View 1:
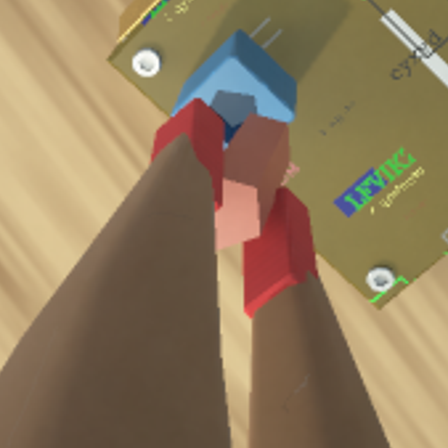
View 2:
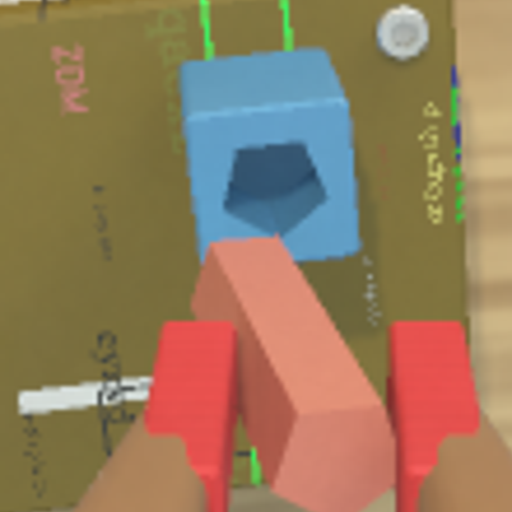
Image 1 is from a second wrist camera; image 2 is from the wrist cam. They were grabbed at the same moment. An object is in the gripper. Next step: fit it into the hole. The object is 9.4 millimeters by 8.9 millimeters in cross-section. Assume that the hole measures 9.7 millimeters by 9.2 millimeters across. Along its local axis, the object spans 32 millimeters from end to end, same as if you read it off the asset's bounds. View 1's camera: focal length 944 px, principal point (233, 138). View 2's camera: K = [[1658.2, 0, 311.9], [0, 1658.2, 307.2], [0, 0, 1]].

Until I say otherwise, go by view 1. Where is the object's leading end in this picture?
(262, 142)

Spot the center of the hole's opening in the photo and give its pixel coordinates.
(232, 116)

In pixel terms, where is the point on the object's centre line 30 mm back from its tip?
(227, 206)

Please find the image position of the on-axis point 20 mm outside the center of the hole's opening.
(222, 162)

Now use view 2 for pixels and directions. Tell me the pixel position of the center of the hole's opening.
(274, 188)

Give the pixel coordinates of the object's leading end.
(244, 283)

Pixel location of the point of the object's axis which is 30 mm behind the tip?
(332, 447)

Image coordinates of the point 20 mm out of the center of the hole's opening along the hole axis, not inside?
(294, 273)

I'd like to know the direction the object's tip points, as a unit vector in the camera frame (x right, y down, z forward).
[-0.23, -0.38, 0.89]

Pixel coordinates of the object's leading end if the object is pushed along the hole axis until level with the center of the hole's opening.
(236, 231)

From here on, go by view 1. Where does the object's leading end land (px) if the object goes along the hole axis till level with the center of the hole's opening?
(265, 116)

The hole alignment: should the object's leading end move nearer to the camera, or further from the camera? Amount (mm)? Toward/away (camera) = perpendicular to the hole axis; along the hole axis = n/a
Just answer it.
Further, 1.0 mm

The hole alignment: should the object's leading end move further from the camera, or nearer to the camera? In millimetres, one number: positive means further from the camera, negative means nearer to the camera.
1.0

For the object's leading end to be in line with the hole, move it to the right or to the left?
Left

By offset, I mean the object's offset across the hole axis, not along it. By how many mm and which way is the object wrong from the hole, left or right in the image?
5.3 mm right

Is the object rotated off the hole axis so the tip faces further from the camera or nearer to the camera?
Further

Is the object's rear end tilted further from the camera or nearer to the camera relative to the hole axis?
Nearer

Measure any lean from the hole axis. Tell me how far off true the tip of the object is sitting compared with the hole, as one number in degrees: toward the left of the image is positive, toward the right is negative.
-6°

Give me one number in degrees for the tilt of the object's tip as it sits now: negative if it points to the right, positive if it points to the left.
-6°

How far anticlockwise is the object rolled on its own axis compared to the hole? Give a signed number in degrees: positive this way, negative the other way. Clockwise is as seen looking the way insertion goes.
-5

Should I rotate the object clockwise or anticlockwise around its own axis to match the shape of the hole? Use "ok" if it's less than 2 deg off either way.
Anticlockwise

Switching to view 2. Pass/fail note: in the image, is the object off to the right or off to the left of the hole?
Off to the left

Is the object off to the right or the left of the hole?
It's off to the left.
